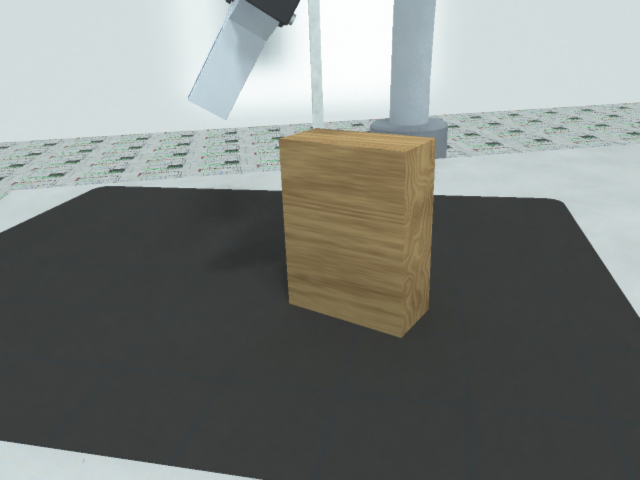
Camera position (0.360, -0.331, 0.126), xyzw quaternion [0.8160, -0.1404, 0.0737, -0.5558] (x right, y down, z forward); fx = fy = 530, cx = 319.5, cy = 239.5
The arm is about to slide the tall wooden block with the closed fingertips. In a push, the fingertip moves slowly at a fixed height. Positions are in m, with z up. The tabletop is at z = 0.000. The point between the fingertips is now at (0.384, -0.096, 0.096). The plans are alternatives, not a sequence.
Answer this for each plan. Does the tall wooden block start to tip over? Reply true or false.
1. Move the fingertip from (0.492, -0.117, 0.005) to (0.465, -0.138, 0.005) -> false
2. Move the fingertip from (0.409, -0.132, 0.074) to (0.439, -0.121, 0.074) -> true
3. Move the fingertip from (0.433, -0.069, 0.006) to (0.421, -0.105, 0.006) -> false
